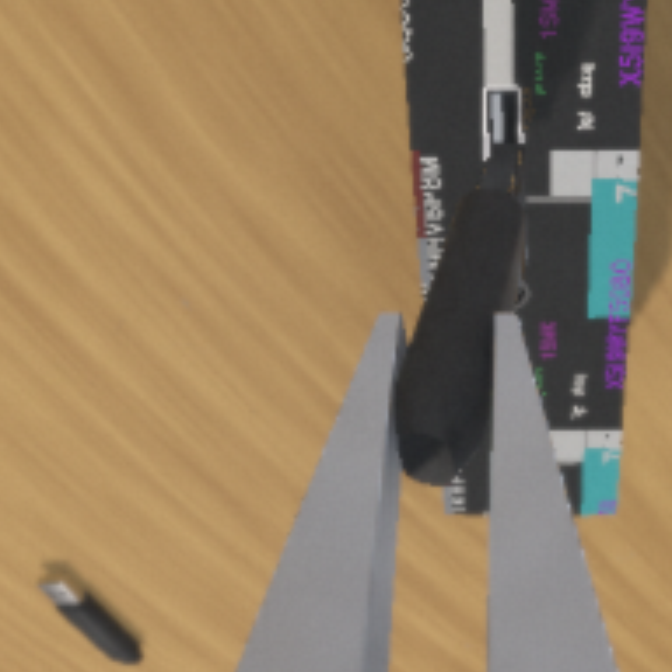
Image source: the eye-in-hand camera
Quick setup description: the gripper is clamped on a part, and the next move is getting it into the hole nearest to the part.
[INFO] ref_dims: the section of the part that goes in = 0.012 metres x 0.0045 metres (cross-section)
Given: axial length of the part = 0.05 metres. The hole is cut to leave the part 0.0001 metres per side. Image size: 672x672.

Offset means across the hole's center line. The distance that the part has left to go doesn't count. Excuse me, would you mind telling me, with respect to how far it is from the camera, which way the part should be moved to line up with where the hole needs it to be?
Nearer the camera
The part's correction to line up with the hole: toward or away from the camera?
Toward
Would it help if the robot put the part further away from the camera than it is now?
No
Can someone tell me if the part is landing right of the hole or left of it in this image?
It's landing right of it.
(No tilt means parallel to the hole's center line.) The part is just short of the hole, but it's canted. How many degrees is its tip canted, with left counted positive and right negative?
-9°
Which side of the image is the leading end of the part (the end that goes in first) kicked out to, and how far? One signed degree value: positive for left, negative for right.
-9°
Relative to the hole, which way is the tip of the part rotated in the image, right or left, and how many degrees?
Right, 9 degrees
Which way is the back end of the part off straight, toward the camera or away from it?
Away from the camera, by 8°.
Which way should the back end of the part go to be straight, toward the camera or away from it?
Toward the camera, by 8°.
